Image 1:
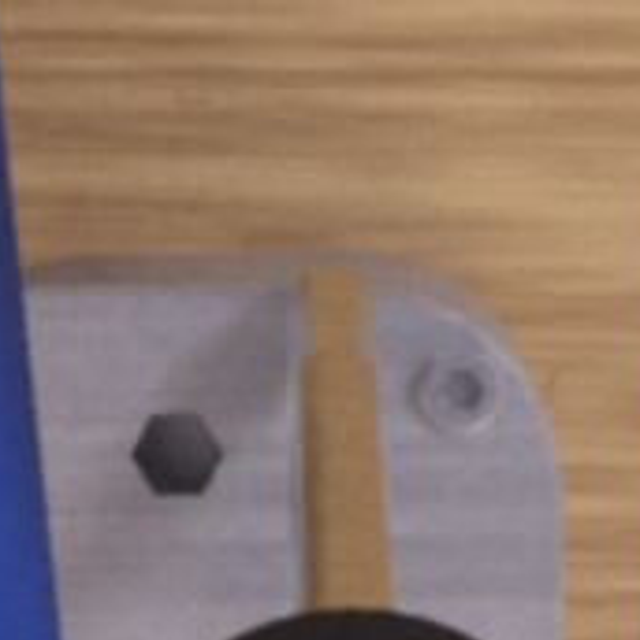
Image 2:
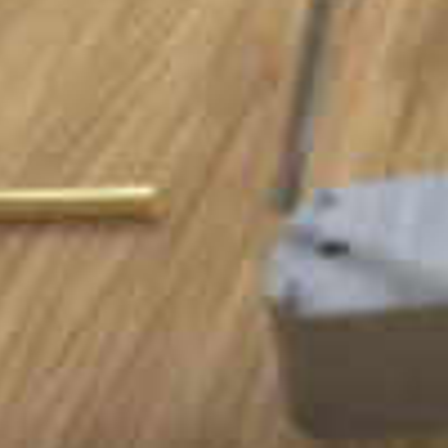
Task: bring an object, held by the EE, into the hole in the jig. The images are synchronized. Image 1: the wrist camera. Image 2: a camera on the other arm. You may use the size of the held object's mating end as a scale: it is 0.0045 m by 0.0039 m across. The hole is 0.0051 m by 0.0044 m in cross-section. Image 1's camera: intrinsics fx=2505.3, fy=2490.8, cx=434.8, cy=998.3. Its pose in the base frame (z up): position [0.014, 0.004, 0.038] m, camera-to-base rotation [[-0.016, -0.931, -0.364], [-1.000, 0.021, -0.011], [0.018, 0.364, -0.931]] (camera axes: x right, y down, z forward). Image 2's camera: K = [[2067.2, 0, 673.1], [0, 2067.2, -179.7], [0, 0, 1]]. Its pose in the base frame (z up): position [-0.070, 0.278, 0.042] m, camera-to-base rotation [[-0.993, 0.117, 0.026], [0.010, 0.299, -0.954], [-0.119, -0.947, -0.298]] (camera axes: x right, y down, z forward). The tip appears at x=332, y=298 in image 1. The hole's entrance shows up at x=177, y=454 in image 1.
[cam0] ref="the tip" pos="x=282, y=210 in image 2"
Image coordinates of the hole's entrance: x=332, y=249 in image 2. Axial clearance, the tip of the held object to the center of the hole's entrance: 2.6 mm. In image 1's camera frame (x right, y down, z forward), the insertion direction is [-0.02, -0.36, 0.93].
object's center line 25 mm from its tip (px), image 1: x=342, y=553
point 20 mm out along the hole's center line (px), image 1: x=143, y=524
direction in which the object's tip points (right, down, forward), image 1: [-0.05, -0.66, 0.75]
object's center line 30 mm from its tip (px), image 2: x=319, y=22
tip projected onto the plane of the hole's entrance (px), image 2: x=286, y=226
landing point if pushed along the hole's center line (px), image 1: x=333, y=293
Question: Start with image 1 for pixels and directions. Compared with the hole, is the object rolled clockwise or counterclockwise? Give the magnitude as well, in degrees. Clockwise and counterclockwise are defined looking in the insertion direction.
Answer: clockwise, 1°
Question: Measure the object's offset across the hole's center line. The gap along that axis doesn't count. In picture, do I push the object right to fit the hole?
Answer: No
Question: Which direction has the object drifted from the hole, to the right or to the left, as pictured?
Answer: It has drifted to the right.
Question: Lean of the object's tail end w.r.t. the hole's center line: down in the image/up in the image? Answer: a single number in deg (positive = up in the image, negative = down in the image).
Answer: -20
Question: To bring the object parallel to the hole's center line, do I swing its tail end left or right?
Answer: left
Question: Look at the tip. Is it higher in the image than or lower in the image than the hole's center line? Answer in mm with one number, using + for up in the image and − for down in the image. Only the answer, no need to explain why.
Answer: 8.3
